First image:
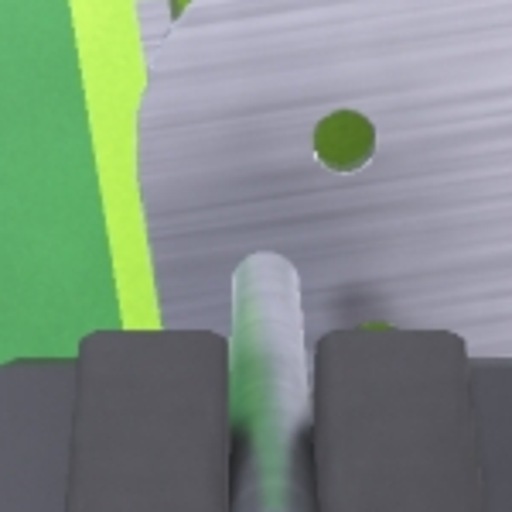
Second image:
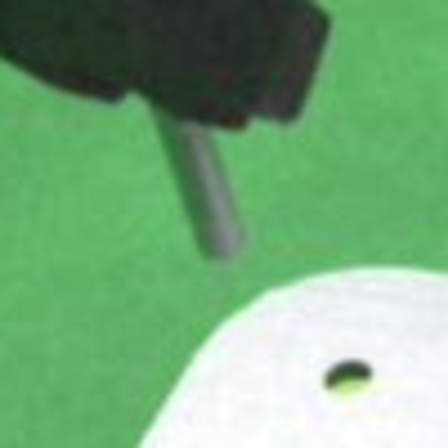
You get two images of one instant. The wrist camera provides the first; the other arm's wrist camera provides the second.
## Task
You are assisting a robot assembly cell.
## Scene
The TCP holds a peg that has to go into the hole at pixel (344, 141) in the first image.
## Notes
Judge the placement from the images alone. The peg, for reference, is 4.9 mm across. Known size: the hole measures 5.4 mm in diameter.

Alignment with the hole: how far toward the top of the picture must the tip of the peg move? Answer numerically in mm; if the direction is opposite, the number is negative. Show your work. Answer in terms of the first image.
Leading end at (265, 284), hole at (344, 141)
Gap along the axis ≈ 22.0 mm
Pushed straight in, it lands at (260, 210)
Its miss has a component of 68.6 px toward the bottom of the picture
Scale that way ≈ 11.38 px/mm
Offset = 68.6 / 11.38 = 6.0 mm
Final answer: 6.0
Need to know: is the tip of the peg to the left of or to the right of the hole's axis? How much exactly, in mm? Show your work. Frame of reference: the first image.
Leading end at (265, 284), hole at (344, 141)
Gap along the axis ≈ 22.0 mm
Pushed straight in, it lands at (260, 210)
Its miss has a component of 84.0 px to the left
Scale that way ≈ 11.49 px/mm
Offset = 84.0 / 11.49 = 7.3 mm
Final answer: 7.3 mm left
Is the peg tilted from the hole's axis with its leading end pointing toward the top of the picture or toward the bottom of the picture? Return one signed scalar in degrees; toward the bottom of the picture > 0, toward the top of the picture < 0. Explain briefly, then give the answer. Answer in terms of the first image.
Leading end at (265, 284)
30 mm back along its center line: (272, 477)
If it were straight, that would be at (275, 439)
The difference has a component of 39.3 px toward the bottom of the picture
At about 17.26 px/mm, that's 39.3 / 17.26 = 2.3 mm
Its back end leans asin(2.3 / 30) = 4° that way, so its leading end points toward the top of the picture
Final answer: -4
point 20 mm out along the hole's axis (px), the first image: (362, 197)
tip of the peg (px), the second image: (222, 243)
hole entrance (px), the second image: (348, 376)
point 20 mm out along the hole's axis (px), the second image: (318, 237)
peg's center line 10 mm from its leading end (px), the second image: (198, 171)
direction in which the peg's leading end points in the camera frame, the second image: [0.10, 0.74, 0.66]
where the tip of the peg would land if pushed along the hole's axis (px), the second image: (261, 397)
